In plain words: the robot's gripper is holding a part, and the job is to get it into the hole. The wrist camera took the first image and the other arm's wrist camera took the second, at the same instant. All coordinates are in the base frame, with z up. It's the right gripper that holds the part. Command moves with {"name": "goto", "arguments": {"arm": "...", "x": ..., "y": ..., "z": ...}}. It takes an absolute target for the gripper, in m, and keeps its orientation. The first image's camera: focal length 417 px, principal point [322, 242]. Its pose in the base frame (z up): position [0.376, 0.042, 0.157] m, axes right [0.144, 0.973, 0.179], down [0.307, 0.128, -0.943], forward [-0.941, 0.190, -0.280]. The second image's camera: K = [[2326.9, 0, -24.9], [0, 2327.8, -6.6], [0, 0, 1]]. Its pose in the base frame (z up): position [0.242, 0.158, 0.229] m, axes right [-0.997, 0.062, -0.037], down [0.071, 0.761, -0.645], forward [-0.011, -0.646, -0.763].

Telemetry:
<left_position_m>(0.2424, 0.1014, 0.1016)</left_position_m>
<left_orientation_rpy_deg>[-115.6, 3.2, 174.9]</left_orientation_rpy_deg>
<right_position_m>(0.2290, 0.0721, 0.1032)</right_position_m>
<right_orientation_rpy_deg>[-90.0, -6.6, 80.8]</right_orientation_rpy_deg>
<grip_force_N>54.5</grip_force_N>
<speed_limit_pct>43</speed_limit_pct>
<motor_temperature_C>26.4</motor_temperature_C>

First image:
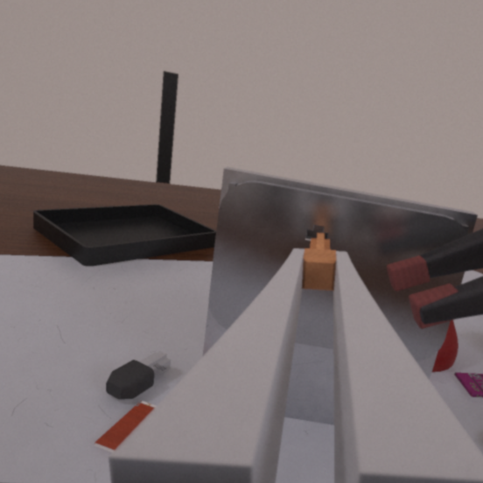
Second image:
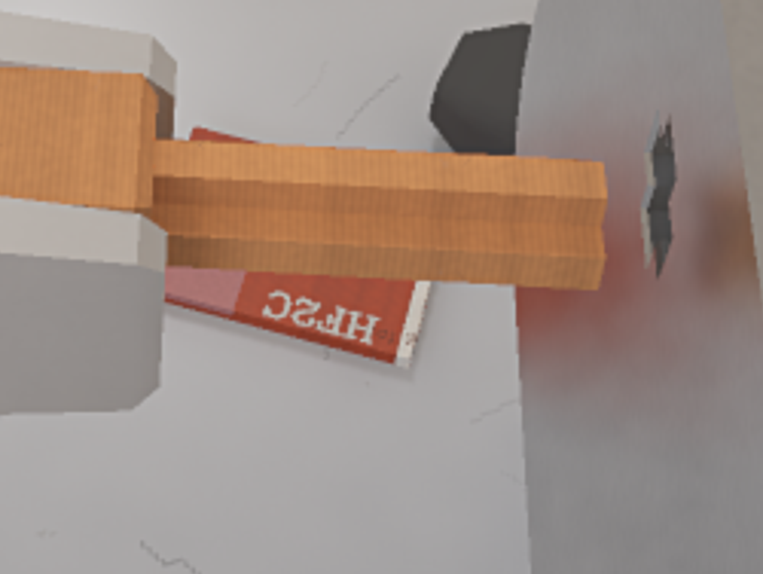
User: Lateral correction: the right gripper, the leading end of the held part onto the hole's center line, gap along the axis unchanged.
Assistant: {"name": "goto", "arguments": {"arm": "right", "x": 0.2287, "y": 0.0704, "z": 0.1045}}
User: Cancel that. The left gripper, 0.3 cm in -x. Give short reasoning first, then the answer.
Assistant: Now at (0.2424, 0.1014, 0.1016)
Move by (-0.0030, 0.0000, 0.0000)
x: 0.2424 - 0.0030 = 0.2394
y: 0.1014 + 0.0000 = 0.1014
z: 0.1016 + 0.0000 = 0.1016
=> {"name": "goto", "arguments": {"arm": "left", "x": 0.2394, "y": 0.1014, "z": 0.1016}}
